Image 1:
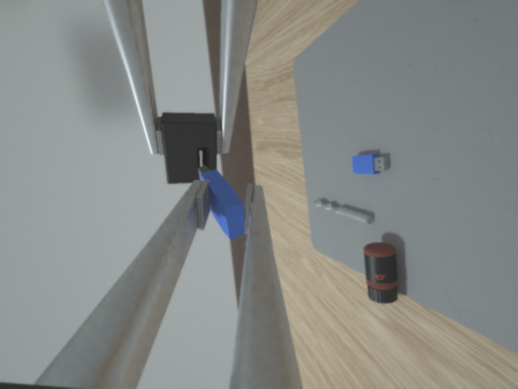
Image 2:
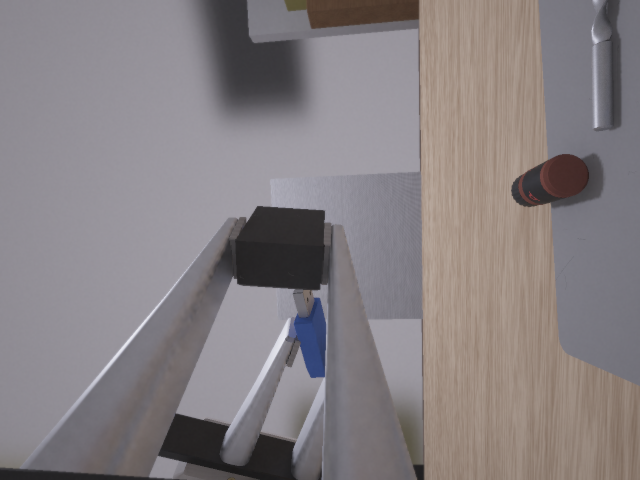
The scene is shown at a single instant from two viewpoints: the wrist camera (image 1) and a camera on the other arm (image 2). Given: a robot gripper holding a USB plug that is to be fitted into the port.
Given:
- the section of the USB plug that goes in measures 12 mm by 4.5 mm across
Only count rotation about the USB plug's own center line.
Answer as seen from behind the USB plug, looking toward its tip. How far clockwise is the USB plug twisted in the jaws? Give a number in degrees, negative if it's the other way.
-8
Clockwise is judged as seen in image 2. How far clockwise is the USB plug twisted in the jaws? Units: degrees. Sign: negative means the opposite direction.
8
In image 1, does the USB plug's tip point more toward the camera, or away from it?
away
